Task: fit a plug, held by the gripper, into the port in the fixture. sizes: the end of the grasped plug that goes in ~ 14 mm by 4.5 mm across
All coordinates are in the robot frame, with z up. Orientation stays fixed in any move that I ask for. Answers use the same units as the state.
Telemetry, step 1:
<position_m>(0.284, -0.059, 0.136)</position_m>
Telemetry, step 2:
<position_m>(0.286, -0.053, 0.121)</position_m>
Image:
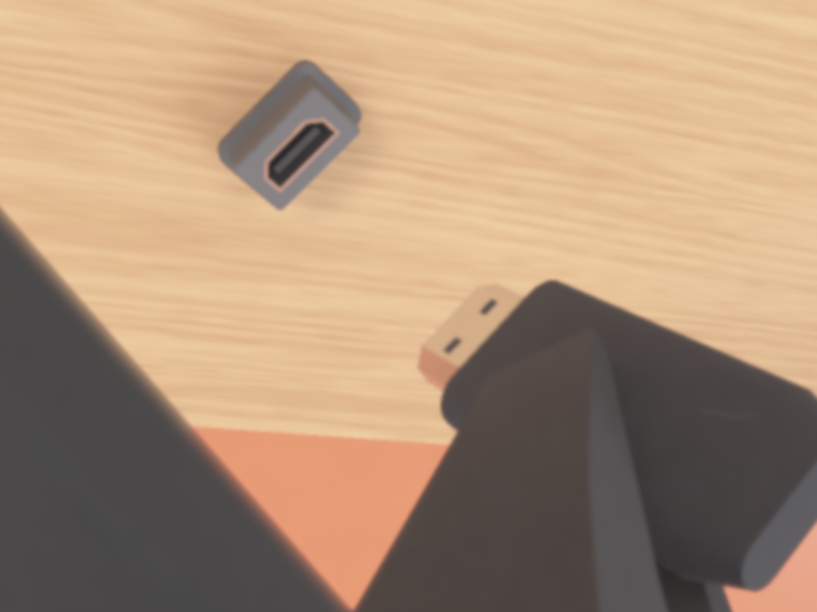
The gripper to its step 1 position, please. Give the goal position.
(0.284, -0.059, 0.136)

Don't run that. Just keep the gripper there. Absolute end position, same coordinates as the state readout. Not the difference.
(0.286, -0.053, 0.121)
